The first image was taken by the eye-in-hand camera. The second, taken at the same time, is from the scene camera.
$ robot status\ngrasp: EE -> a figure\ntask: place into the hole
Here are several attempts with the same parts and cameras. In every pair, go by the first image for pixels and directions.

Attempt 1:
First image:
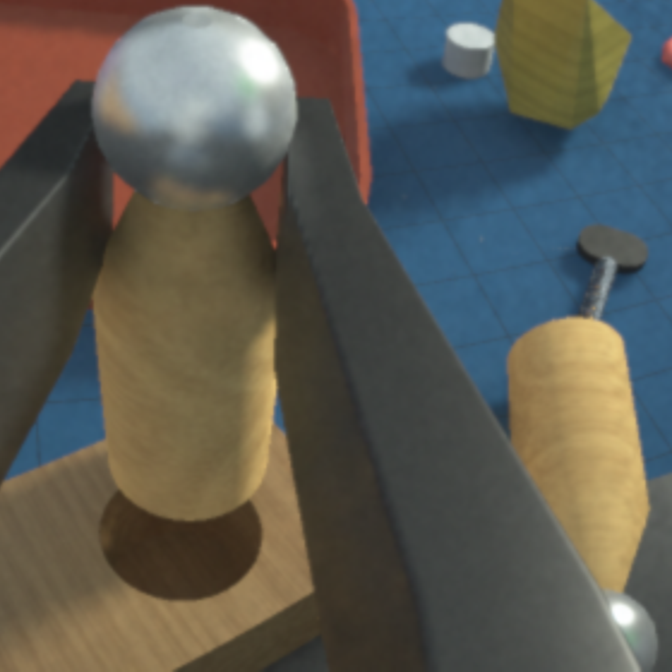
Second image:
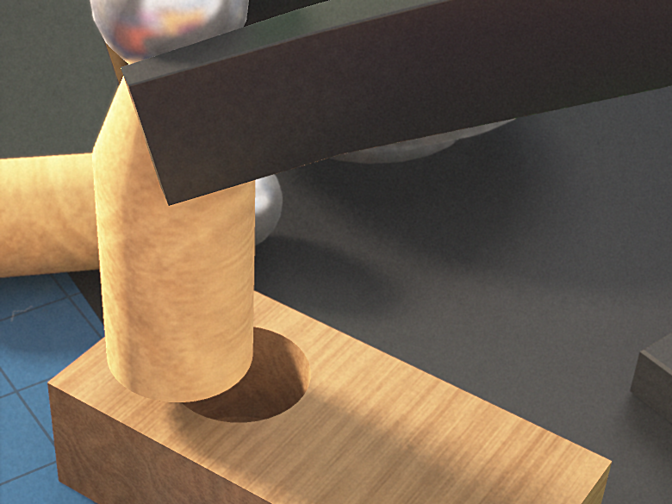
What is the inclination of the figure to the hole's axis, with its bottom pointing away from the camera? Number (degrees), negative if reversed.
0
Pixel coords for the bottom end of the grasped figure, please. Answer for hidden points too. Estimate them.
(187, 455)

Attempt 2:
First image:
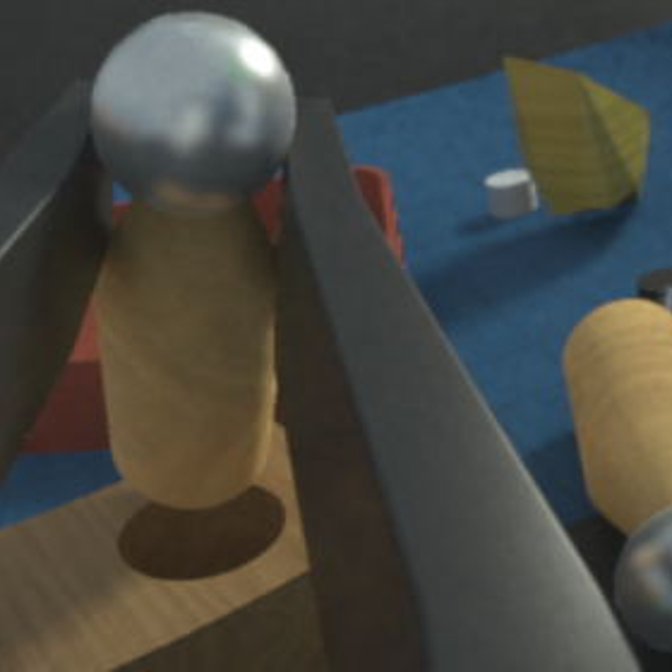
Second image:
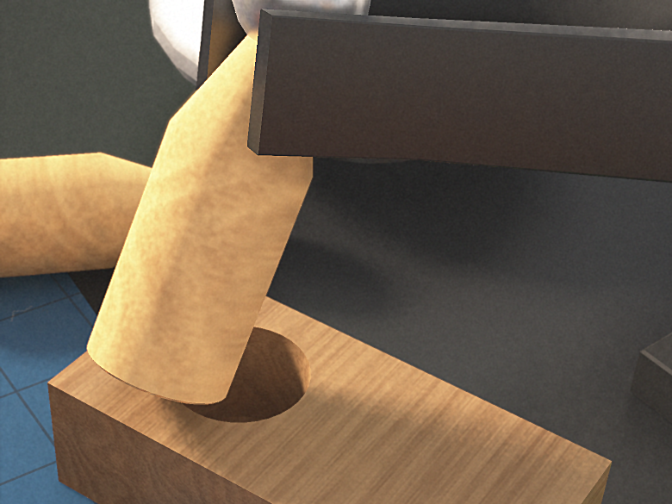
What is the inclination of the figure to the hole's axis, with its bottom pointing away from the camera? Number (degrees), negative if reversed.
31
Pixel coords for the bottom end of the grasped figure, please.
(189, 443)

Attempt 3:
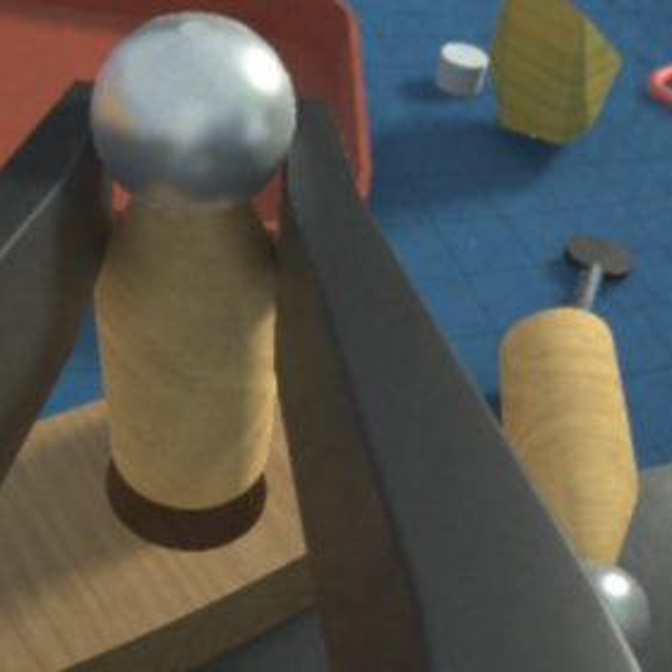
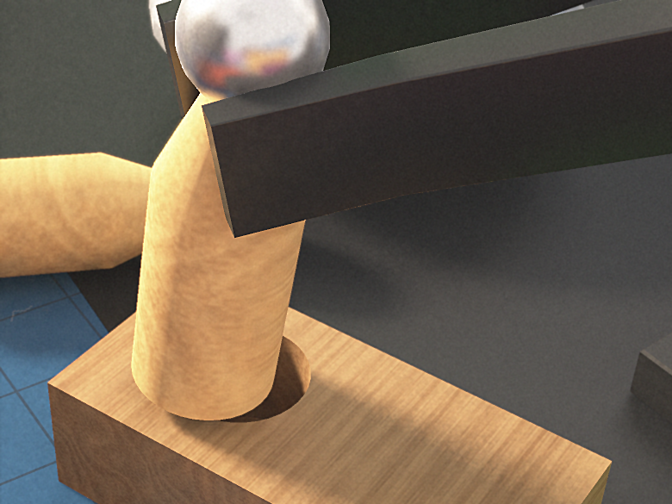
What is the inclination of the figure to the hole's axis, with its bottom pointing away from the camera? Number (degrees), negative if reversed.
6
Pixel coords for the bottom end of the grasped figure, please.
(189, 443)

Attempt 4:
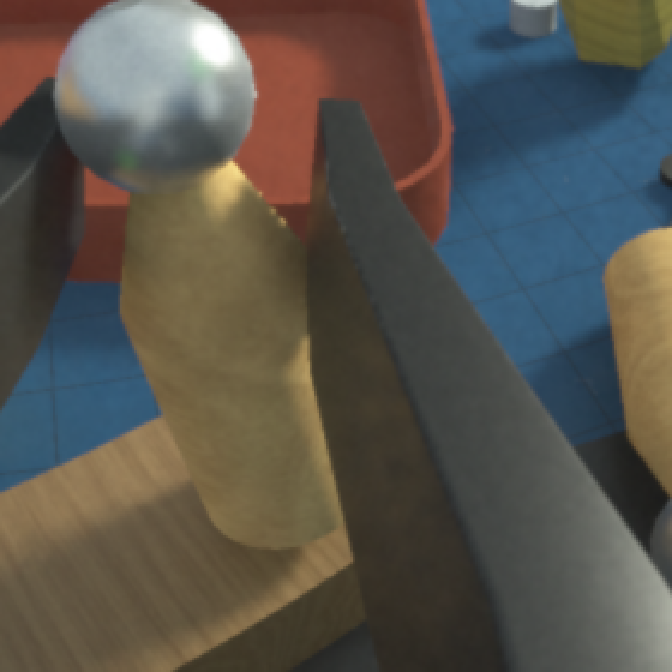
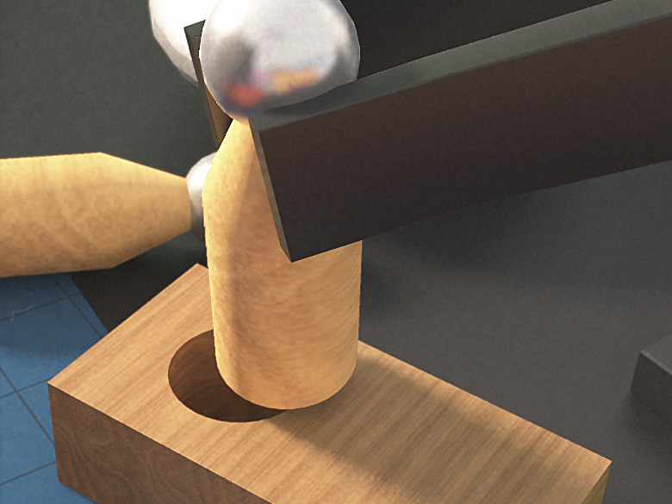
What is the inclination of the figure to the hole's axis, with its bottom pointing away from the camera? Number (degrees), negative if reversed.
-6
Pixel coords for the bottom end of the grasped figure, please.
(286, 485)

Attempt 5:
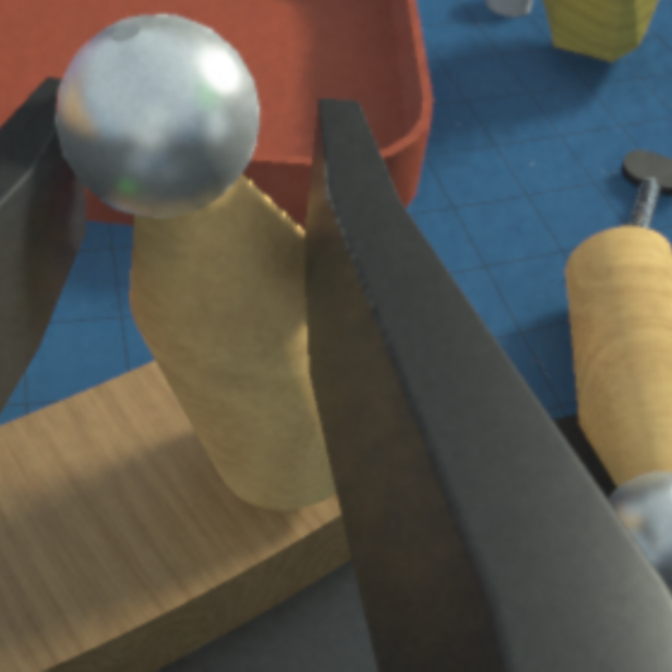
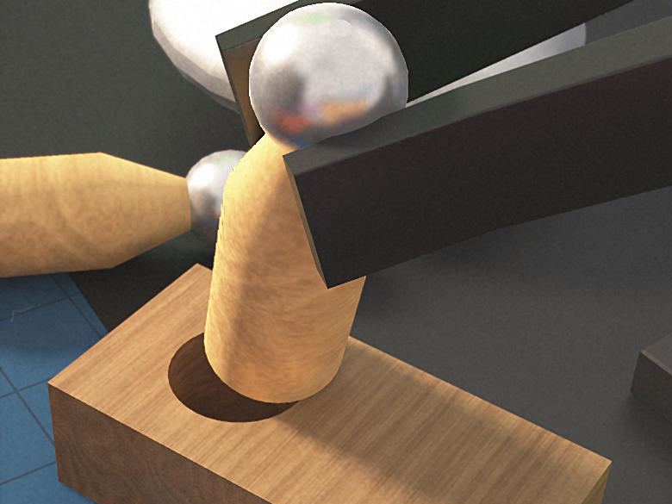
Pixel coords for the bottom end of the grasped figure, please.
(293, 443)
